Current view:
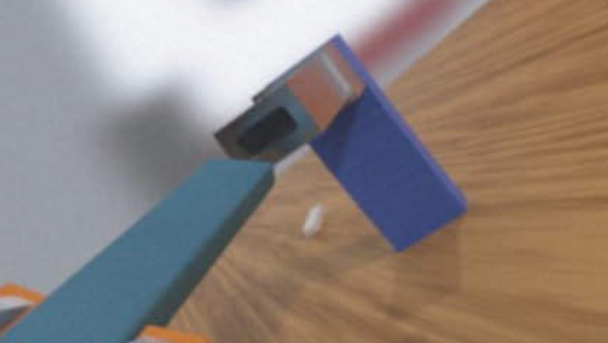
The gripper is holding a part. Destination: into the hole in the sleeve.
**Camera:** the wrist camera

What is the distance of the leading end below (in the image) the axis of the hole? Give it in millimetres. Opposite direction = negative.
6.1
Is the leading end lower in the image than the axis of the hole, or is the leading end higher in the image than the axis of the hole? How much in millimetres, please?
6.1 mm lower
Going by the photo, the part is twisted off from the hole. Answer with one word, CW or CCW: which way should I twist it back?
CCW
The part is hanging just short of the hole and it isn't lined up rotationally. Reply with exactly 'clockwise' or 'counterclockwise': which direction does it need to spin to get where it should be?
counterclockwise
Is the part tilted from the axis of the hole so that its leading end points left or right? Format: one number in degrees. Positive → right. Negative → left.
0.0
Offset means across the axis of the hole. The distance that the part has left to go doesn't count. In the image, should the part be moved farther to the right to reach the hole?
Yes
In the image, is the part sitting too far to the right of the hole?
No
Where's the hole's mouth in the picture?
[265, 133]
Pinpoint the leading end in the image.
[242, 171]
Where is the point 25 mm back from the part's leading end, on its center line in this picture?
[197, 218]
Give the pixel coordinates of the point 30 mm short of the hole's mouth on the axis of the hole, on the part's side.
[218, 179]
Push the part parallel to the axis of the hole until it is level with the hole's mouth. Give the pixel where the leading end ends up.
[256, 157]
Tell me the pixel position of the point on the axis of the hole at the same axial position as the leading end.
[252, 147]
